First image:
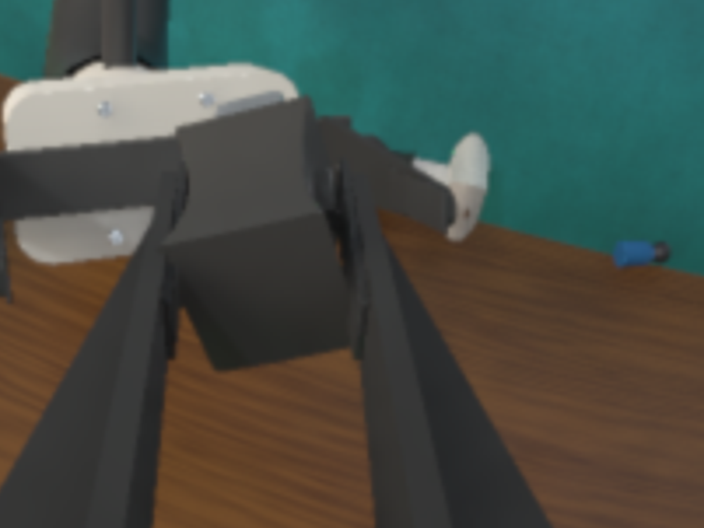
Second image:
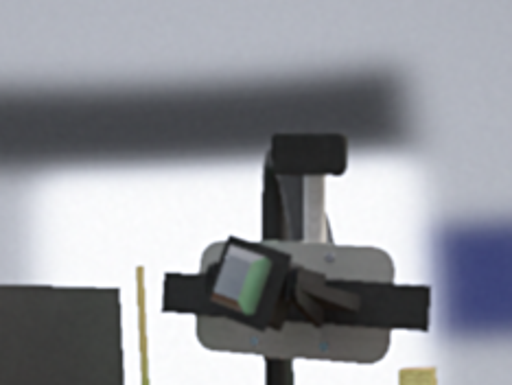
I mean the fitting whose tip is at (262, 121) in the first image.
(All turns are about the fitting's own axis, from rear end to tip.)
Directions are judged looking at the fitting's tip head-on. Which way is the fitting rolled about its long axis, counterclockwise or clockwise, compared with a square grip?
clockwise
